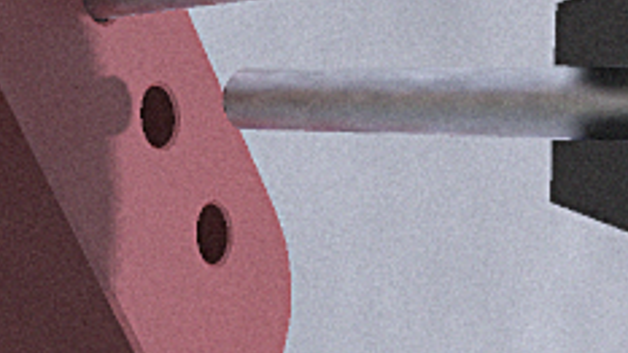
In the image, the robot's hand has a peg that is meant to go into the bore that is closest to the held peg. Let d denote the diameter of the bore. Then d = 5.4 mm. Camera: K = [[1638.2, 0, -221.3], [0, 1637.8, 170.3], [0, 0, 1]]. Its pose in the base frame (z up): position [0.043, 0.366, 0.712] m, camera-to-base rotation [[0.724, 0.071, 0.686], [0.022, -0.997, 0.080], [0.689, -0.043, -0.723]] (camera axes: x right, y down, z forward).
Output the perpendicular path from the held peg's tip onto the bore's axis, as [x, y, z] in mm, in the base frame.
[3.3, -0.5, 0.0]
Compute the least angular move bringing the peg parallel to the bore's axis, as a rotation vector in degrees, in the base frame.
[-5, 5, 0]
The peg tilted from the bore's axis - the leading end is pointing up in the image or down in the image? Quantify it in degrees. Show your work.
Leading end at (236, 99)
20 mm back along its center line: (471, 101)
If it were straight, that would be at (483, 78)
The difference has a component of 22.0 px down in the image
At about 13.92 px/mm, that's 22.0 / 13.92 = 1.6 mm
Its back end leans asin(1.6 / 20) = 5° that way, so its leading end points up in the image
Answer: up, 5°
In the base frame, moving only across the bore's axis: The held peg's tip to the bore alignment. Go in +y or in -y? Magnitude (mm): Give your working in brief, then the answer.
Move down in the image ≈ 0.9 mm, along [0.14, -0.99, 0.00]
Move away from the camera ≈ 3.2 mm, along [0.99, 0.14, 0.00]
y: 0.9 × -0.99 + 3.2 × 0.14 = -0.4 mm
Answer: -y, 0.4 mm
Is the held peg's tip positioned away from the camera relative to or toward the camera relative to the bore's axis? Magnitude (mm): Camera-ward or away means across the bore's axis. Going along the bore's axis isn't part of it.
toward, 3.2 mm
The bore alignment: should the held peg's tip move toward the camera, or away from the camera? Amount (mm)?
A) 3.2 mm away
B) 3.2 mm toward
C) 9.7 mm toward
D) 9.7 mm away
A
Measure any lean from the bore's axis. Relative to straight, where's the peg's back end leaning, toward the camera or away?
It's leaning toward the camera.
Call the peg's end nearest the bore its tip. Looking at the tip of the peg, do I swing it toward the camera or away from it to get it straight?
Toward
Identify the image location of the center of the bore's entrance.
(160, 116)
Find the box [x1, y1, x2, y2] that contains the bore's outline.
[142, 85, 178, 147]
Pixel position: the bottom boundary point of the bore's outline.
(163, 147)
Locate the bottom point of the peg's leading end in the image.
(236, 121)
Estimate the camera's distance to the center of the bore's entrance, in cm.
14.6 cm
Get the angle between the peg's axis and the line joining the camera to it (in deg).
54°
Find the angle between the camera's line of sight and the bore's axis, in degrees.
57°
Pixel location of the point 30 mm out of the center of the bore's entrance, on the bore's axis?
(512, 89)
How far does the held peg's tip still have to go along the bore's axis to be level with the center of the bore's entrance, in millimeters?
9.3 mm
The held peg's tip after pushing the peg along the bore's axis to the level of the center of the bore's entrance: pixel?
(139, 107)
